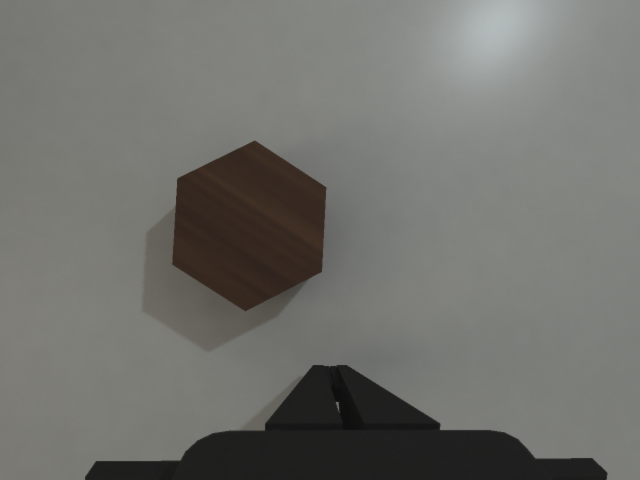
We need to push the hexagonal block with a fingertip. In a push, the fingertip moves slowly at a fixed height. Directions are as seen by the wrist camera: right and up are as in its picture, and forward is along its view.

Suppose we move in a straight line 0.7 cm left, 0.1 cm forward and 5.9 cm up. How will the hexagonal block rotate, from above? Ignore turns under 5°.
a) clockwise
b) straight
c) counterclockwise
c
